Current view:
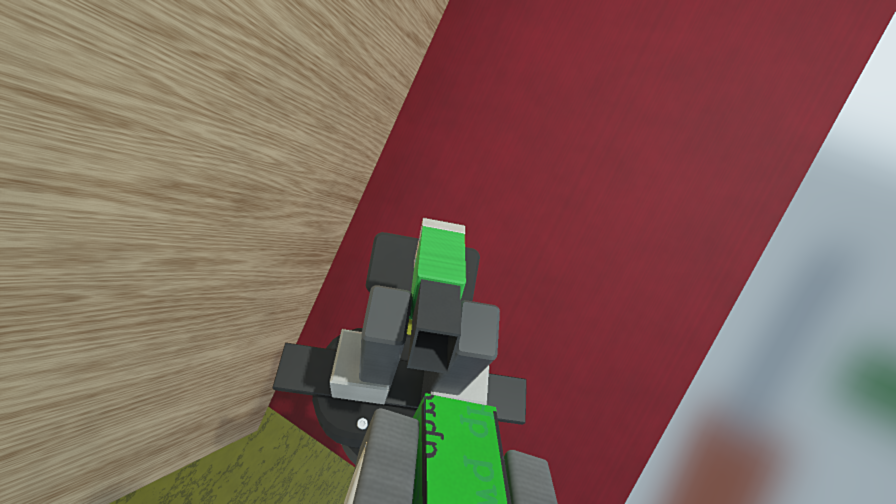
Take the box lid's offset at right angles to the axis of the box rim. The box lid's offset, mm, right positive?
3.8 mm

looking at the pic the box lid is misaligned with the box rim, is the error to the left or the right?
to the right

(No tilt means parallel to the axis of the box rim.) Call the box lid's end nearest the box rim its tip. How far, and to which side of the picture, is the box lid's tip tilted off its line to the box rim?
4° to the left

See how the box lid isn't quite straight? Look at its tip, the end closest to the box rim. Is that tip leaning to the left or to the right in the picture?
Left

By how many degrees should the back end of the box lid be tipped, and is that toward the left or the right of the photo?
4°, toward the left.

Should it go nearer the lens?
No

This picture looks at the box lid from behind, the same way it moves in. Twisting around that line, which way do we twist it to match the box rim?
Counterclockwise.
